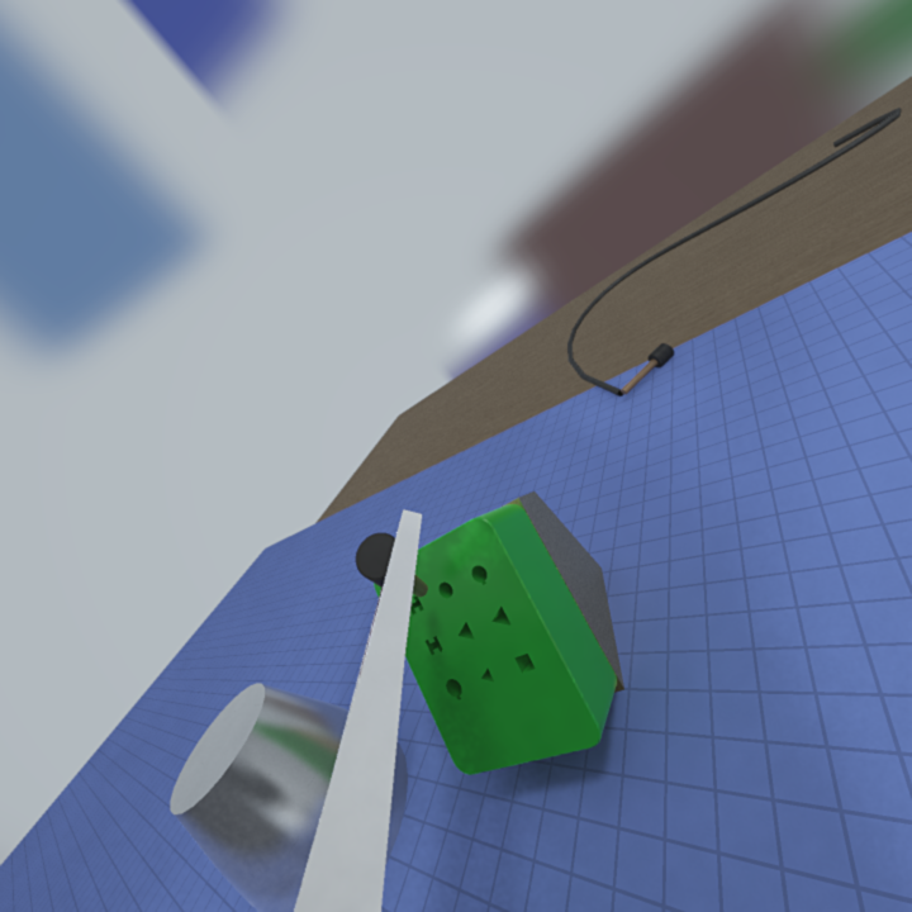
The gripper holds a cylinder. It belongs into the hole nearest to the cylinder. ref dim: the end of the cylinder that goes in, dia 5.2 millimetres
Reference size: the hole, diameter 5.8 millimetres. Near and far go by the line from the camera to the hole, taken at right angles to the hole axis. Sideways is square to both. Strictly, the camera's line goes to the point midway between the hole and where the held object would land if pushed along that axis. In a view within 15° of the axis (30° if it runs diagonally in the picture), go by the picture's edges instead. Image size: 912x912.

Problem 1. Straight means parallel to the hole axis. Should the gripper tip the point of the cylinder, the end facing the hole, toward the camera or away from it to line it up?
Toward the camera

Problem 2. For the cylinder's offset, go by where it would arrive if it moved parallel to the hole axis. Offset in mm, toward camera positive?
-2.2 mm

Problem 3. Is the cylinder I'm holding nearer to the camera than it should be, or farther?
It's farther than it should be.

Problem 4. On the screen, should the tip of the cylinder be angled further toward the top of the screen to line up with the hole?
Yes

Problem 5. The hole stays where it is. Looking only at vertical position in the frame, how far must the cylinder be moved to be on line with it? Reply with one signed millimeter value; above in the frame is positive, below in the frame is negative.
-4.8 mm

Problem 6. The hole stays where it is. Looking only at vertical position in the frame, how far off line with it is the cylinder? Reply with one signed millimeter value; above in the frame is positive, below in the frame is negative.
+4.8 mm
